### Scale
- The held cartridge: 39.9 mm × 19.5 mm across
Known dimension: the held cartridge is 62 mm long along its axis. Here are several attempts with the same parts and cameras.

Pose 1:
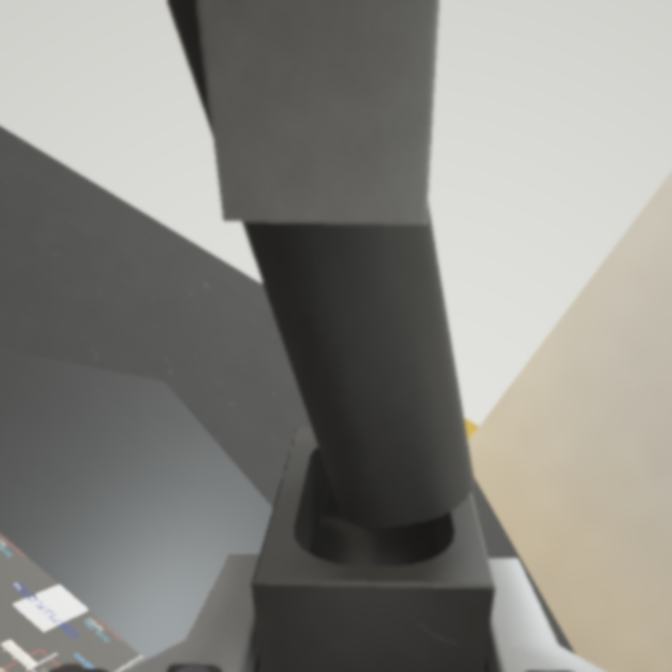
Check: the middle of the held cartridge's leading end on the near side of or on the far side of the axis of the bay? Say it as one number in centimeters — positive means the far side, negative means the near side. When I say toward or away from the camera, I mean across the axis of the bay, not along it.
+0.4

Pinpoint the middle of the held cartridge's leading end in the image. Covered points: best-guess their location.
(403, 447)

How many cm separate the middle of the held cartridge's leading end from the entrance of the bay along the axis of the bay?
0.6 cm

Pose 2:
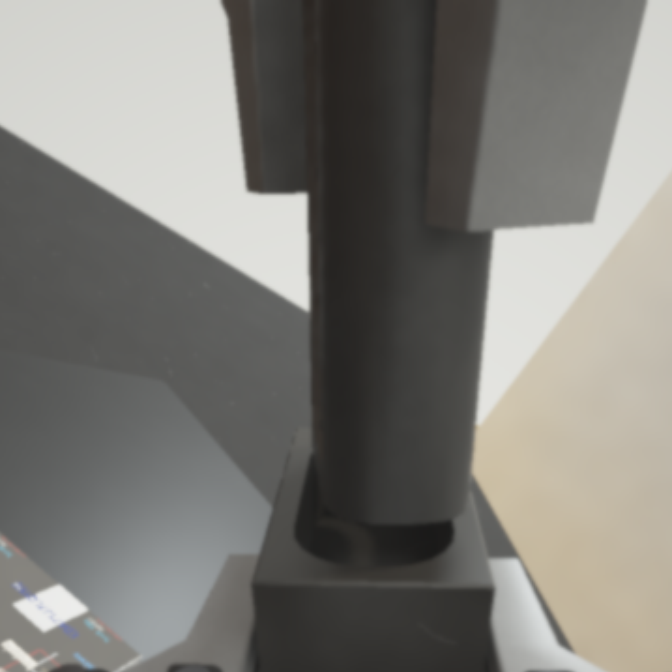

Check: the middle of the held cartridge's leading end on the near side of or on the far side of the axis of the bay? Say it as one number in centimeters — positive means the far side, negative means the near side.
-0.1

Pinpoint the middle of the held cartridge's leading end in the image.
(382, 474)

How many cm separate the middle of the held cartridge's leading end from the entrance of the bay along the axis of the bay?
0.3 cm

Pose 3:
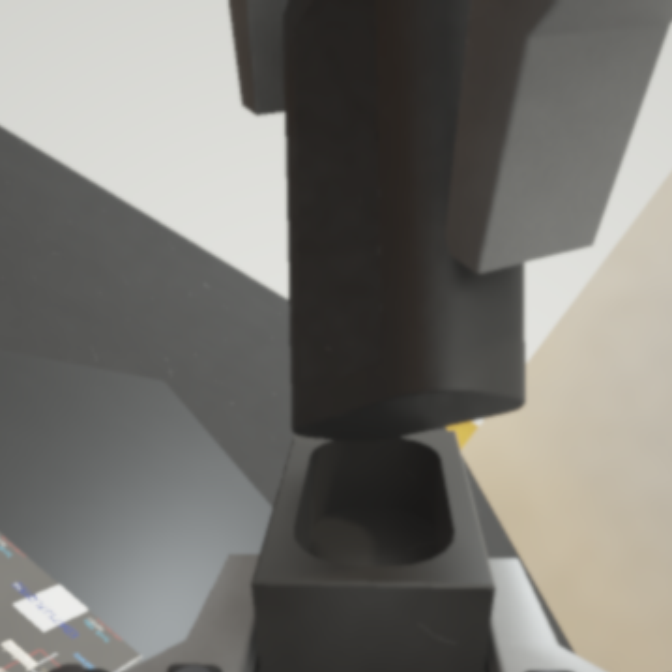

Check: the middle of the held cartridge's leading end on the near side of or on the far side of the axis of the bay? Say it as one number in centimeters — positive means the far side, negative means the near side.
-0.1

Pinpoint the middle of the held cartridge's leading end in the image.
(396, 421)

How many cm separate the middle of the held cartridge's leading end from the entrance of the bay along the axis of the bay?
1.2 cm

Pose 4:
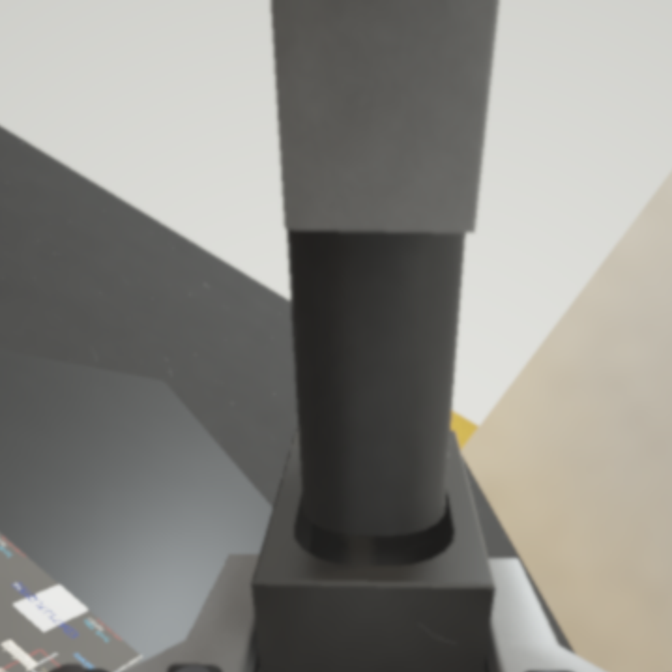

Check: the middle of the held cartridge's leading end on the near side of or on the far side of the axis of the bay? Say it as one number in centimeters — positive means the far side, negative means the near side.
0.0

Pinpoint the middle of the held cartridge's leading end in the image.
(374, 469)

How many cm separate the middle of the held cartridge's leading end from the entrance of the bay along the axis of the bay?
0.3 cm

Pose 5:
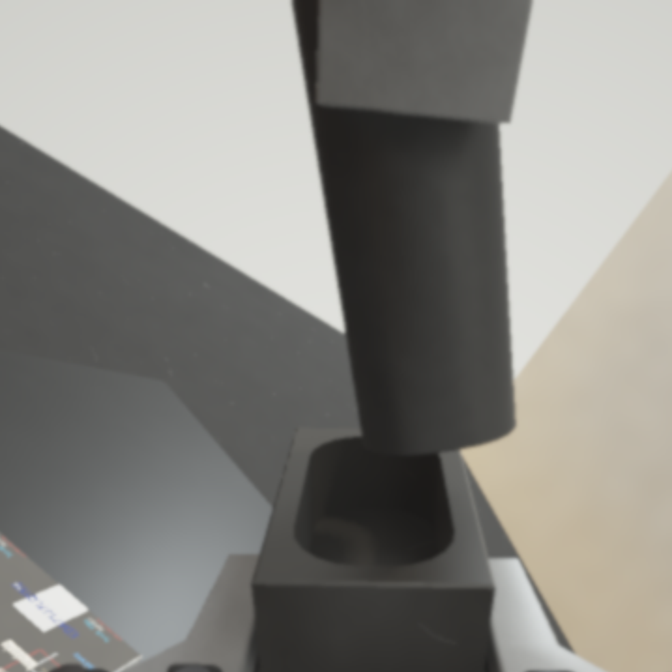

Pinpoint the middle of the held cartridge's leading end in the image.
(431, 412)

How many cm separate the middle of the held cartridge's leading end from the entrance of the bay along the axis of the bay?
1.3 cm

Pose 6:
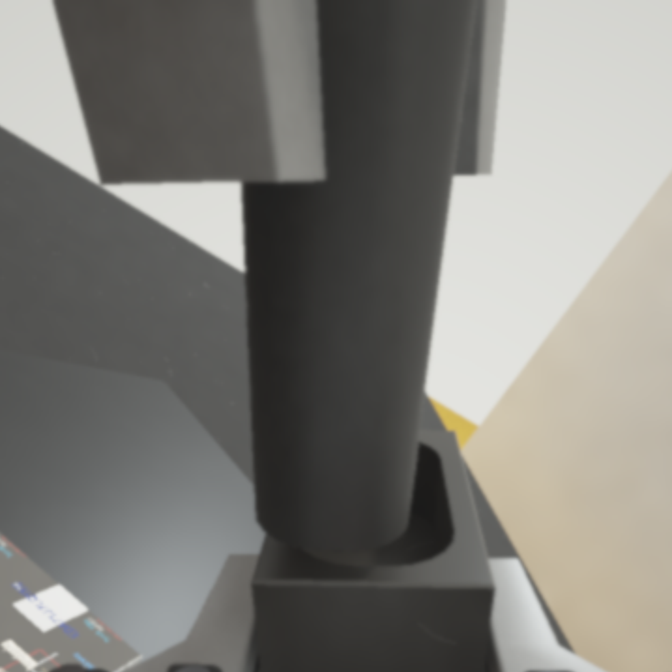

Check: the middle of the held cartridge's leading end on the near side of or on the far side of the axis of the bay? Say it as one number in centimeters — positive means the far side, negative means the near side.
-0.6

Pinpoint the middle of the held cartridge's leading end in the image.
(333, 466)

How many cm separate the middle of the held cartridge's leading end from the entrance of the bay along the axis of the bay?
0.7 cm

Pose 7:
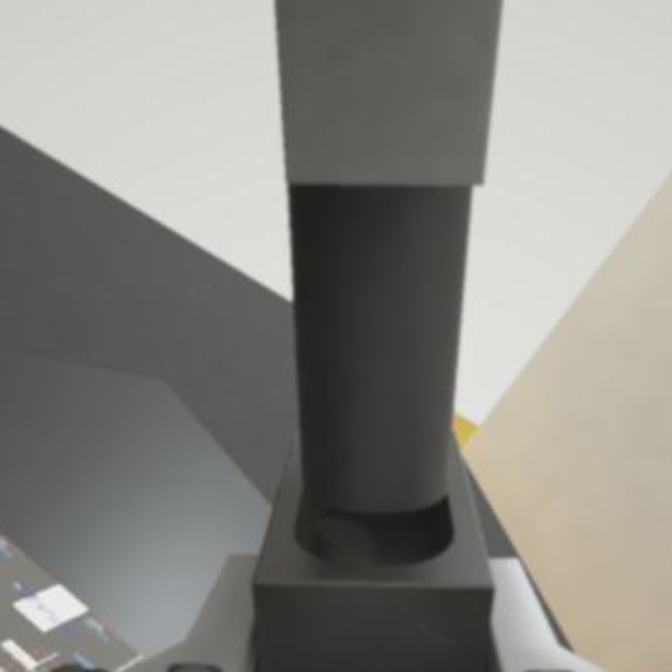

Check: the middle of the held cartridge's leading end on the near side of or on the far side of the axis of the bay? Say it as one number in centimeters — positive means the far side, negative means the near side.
0.0

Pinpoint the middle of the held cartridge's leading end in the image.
(375, 448)

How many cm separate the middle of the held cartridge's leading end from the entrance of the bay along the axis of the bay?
0.7 cm

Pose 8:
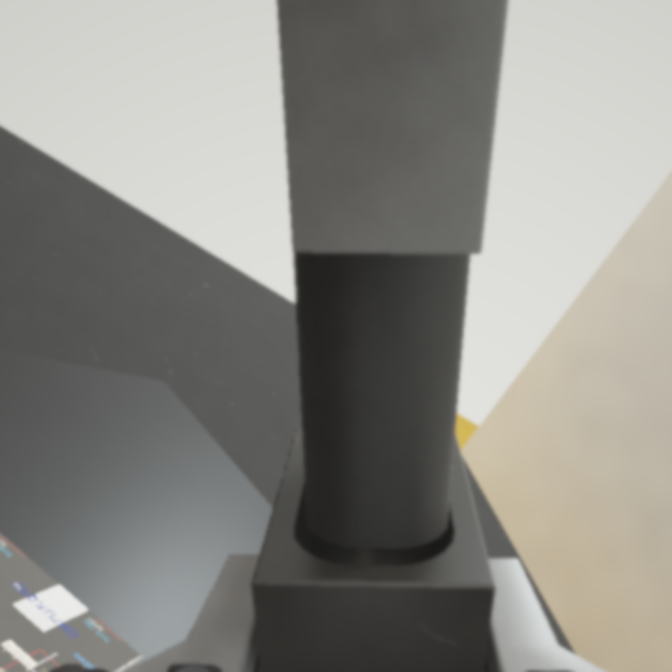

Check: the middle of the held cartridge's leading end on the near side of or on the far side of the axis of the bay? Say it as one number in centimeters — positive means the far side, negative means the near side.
0.0

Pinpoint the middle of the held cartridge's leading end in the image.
(377, 480)

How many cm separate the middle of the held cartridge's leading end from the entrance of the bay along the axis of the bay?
0.2 cm
